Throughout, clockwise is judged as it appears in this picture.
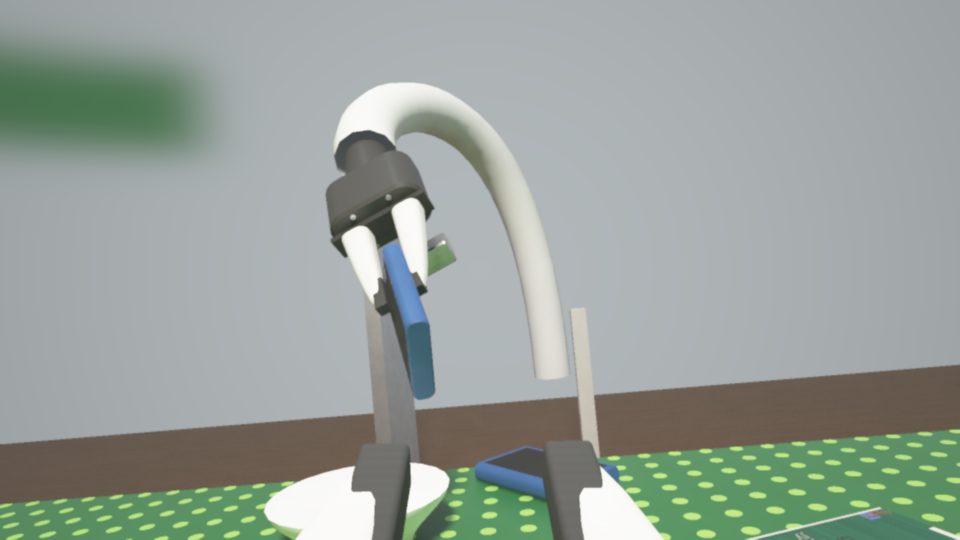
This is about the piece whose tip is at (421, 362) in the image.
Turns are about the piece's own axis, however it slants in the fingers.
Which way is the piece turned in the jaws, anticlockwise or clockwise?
clockwise
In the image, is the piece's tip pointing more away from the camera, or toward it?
toward
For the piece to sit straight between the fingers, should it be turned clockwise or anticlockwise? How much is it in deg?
25° anticlockwise
